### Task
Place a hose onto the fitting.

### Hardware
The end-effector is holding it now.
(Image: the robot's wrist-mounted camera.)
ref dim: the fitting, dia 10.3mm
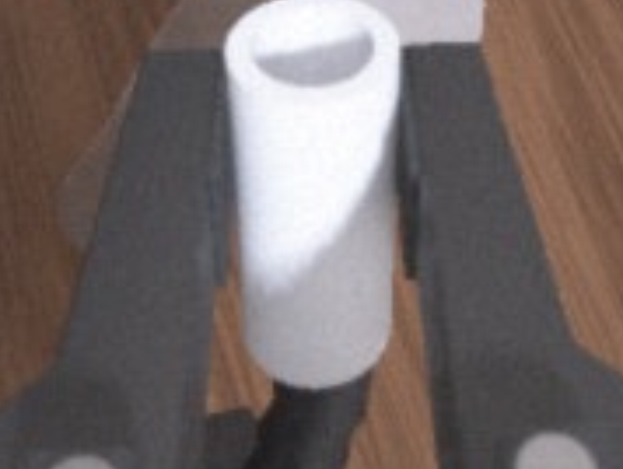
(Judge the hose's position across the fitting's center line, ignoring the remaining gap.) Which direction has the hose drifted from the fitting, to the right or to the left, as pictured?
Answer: It has drifted to the left.

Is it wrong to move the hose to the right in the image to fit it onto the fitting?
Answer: No

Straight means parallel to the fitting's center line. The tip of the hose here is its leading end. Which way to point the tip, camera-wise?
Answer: Toward the camera.

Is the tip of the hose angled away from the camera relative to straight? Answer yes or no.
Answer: yes

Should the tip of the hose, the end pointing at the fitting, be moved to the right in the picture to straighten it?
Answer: No

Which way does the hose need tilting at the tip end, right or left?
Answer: Left

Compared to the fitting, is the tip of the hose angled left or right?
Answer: Right.

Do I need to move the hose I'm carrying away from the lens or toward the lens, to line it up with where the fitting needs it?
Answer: I need to move it away from the lens.

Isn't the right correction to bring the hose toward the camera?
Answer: No
